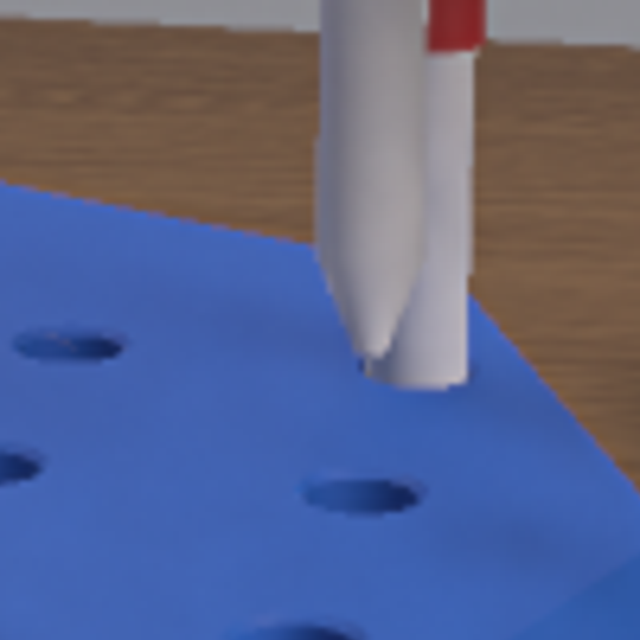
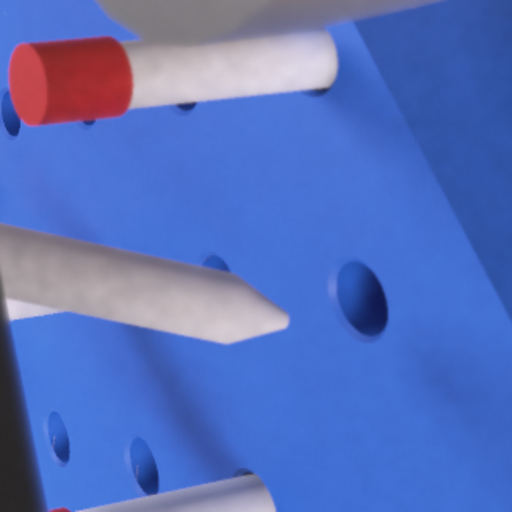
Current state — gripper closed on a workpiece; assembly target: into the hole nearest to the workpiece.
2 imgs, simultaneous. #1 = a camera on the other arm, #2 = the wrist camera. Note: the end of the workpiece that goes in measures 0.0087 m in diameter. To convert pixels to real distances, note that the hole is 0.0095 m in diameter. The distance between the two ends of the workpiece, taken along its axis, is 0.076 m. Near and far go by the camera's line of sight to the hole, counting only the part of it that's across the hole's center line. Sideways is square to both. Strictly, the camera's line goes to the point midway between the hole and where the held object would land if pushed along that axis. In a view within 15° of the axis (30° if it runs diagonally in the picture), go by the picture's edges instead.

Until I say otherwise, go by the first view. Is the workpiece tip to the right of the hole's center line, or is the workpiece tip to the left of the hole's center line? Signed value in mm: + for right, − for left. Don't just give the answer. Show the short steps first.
Tip at [370, 356], hole at [362, 490]
Gap along the axis ≈ 11.9 mm
Pushed straight in, it lands at [367, 494]
Its miss has a component of 5.2 px right
Scale that way ≈ 12.24 px/mm
Offset = 5.2 / 12.24 = 0.4 mm
Final answer: 0.4

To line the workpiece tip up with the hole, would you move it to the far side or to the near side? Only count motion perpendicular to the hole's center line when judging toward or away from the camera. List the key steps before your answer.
The first view: tip at [370, 356], hole at [362, 490]
The second view: tip at [283, 319], hole at [357, 299]
Let g be the gap along the axis, d the offset away from the first view's camera, and s the offset to the right in the first view
s ≈ 0.4 mm
In the first view it looks 10.8 mm out along the axis: 0.93 g + 0.35 d = 10.8
In the second view it looks 0.9 mm across the axis (down is positive): -1.0 d + 0.01 s = 0.9
Solving: g = 12.0 mm, d = -0.9 mm
Final answer: far side

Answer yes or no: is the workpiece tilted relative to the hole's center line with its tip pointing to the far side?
no
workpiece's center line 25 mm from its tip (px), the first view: [373, 46]
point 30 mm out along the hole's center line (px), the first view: [369, 136]
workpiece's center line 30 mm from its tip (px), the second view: [64, 273]
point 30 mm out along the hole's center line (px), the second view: [155, 333]
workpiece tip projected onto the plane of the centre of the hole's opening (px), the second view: [361, 306]
